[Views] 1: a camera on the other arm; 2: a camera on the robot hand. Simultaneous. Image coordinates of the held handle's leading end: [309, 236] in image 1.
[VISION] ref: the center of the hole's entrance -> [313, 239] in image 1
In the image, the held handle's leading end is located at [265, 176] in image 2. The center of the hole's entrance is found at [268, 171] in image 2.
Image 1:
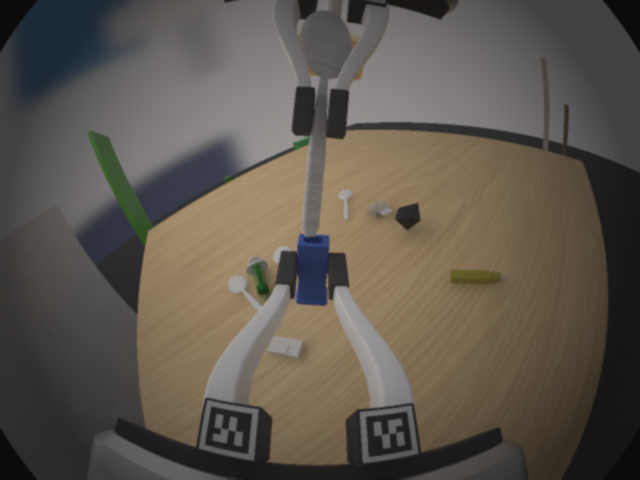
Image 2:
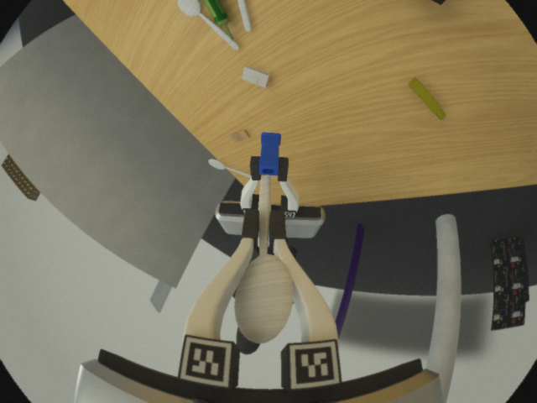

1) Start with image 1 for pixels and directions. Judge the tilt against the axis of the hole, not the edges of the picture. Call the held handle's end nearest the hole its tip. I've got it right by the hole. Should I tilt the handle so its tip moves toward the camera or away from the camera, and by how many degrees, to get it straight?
Tip away from the camera, 20°
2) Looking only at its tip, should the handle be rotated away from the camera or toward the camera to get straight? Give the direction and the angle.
Away from the camera, 20°
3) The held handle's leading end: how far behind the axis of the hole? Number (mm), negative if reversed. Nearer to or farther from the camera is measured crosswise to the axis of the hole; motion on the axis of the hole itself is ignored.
-2
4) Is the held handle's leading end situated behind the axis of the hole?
no
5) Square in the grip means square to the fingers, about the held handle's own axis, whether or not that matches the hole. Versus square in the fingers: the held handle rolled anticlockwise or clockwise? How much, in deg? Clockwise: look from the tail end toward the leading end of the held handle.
anticlockwise, 29°
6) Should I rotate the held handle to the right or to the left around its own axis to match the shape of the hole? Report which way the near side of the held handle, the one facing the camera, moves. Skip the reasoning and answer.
left
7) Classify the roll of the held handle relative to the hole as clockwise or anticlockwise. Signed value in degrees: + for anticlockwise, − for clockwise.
29
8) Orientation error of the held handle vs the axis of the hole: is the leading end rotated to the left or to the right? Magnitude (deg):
left, 3°
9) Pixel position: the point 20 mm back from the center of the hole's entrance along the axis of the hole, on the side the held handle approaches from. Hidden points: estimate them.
[315, 200]
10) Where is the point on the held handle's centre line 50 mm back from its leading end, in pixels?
[319, 122]
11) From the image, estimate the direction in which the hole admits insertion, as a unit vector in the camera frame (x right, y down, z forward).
[-0.04, 0.82, 0.57]
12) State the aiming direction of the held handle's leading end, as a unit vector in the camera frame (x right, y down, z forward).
[-0.09, 0.96, 0.26]
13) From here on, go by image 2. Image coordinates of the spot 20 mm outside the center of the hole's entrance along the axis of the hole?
[267, 193]
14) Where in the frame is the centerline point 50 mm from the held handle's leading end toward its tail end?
[264, 223]
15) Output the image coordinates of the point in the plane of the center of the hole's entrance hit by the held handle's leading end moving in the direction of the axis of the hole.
[266, 173]
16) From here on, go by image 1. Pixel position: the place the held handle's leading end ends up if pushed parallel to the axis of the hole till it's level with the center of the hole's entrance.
[309, 242]
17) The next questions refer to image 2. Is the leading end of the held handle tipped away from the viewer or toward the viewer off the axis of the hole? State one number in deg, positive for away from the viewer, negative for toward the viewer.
20
